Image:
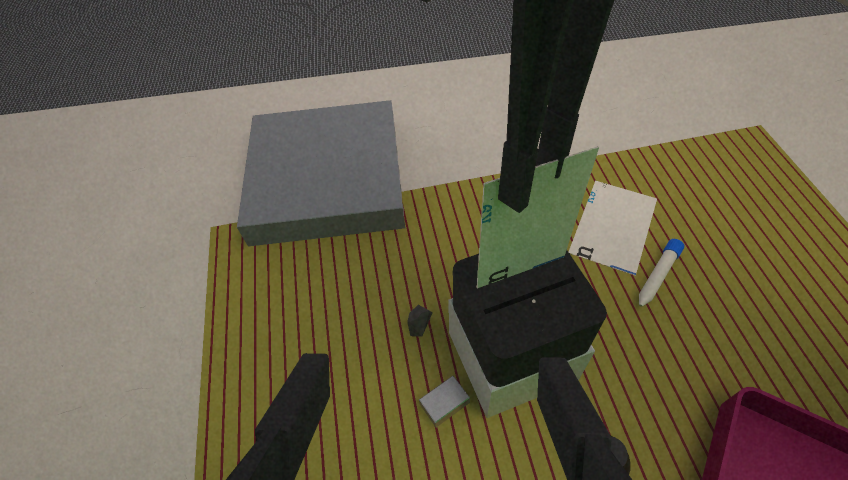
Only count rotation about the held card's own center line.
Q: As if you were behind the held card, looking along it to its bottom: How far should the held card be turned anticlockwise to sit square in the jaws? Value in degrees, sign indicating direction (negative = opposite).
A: 25
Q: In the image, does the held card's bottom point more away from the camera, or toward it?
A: away
